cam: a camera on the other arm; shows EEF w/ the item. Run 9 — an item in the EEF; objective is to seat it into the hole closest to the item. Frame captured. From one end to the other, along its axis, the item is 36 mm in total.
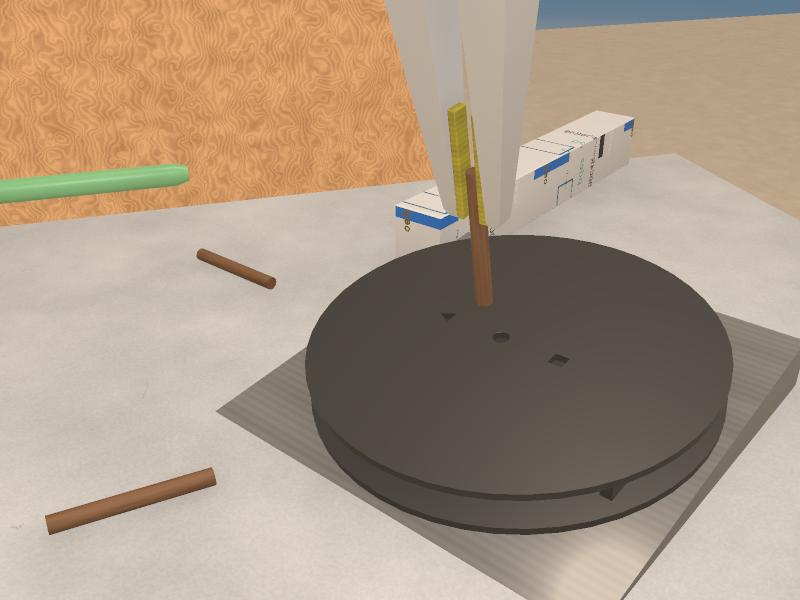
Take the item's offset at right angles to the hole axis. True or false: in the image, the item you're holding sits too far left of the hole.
True
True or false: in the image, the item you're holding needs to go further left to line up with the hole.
False
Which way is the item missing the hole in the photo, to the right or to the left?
It's missing it to the left.
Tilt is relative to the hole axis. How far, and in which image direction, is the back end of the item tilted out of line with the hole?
2° to the left
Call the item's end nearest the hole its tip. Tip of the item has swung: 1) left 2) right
2
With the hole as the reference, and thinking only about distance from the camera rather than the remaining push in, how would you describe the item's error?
Further from the camera than the target
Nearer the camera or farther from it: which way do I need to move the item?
Nearer the camera.
